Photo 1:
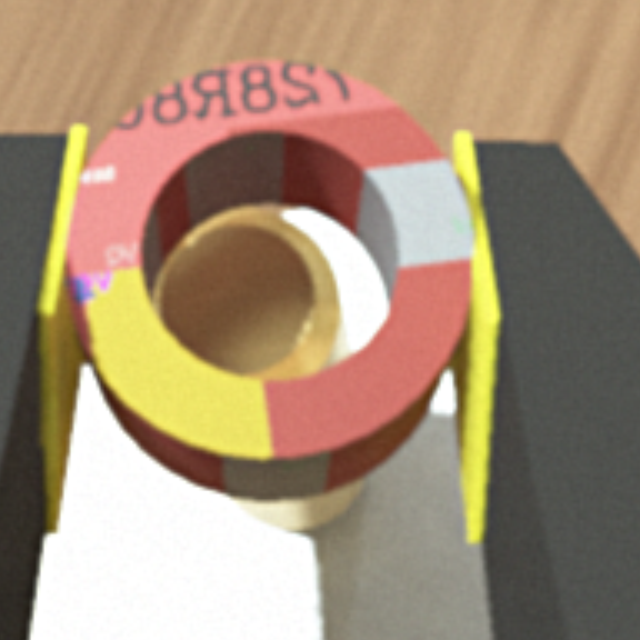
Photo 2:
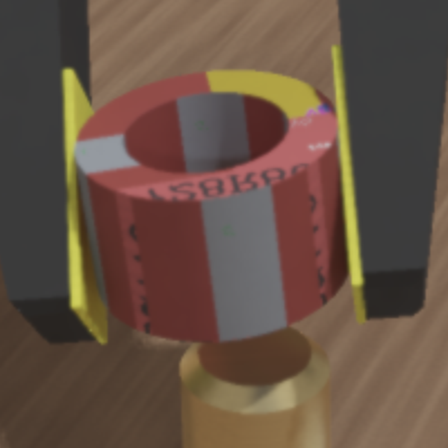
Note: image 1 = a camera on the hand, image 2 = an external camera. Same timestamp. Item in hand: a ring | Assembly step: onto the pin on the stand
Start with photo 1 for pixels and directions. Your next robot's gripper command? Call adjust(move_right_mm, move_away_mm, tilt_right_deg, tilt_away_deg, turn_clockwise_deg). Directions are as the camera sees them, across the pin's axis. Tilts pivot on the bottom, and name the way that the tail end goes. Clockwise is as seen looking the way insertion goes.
adjust(-1.8, 4.6, -5, 2, 0)
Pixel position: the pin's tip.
(237, 299)
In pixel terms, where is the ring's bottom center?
(268, 317)
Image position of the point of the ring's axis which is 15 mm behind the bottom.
(269, 261)
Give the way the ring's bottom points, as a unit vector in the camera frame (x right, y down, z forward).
[-0.02, 0.36, 0.93]
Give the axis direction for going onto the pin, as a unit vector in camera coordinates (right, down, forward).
[0.07, 0.37, 0.93]
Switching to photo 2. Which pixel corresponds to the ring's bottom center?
(224, 269)
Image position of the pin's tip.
(254, 352)
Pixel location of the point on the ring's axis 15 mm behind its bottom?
(208, 149)
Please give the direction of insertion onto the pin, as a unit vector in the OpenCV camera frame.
[0.03, 0.88, 0.48]
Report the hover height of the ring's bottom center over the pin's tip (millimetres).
8.2 mm
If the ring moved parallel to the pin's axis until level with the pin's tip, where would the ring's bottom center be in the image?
(225, 332)
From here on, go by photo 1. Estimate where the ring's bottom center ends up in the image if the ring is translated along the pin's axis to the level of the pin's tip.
(277, 345)
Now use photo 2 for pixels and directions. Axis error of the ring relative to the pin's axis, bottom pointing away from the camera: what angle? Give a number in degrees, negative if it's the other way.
-1
